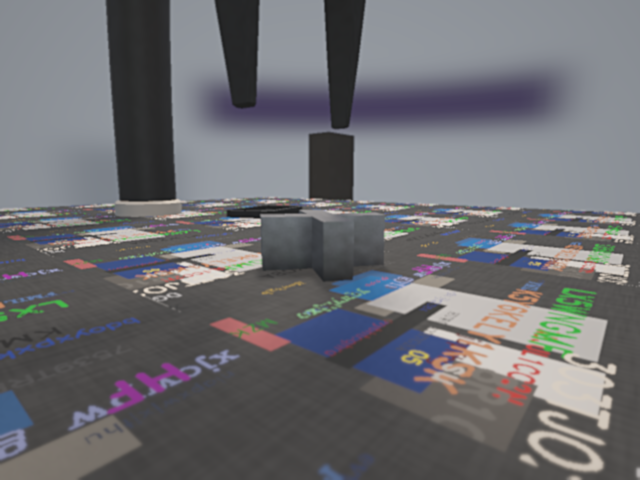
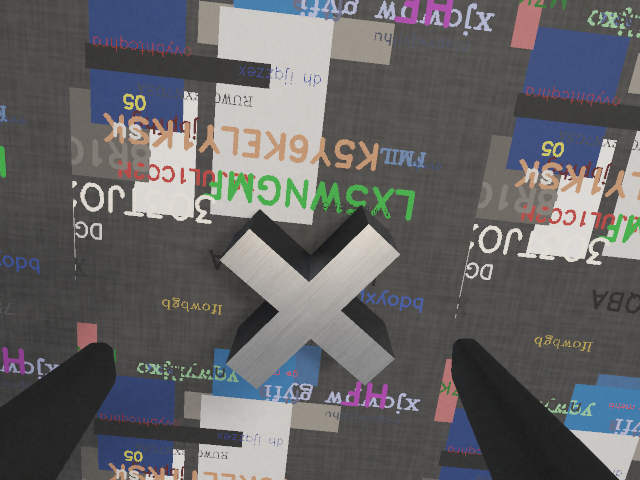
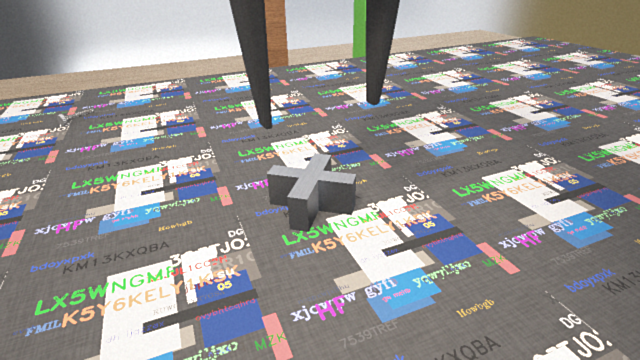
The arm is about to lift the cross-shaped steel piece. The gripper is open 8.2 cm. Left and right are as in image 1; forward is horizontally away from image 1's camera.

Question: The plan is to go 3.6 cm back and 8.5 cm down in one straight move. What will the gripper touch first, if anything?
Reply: The cross-shaped steel piece
